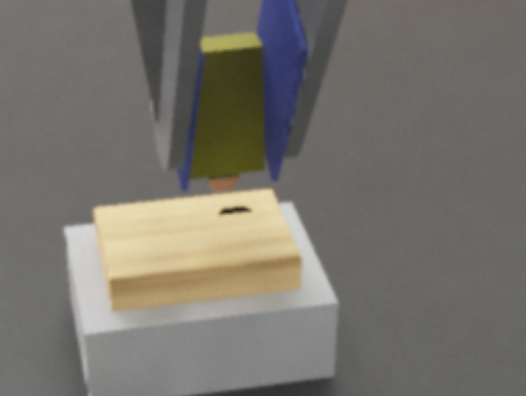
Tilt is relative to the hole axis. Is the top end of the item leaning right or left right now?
Left
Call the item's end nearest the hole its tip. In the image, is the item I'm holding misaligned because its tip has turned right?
Yes
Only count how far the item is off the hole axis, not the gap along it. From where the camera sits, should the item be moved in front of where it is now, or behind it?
behind
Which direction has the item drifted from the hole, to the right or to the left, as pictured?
It has drifted to the left.
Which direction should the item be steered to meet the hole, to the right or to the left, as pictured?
It should be steered to the right.
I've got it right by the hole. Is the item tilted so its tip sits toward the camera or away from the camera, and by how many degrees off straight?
Tip toward the camera, 2°
